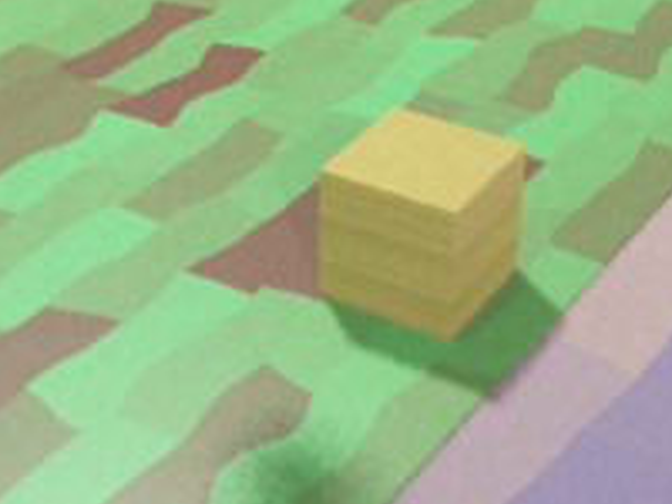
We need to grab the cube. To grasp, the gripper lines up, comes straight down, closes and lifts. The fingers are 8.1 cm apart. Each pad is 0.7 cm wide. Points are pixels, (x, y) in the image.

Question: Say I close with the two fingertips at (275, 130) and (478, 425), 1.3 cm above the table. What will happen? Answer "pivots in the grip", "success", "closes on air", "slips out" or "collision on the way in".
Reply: slips out
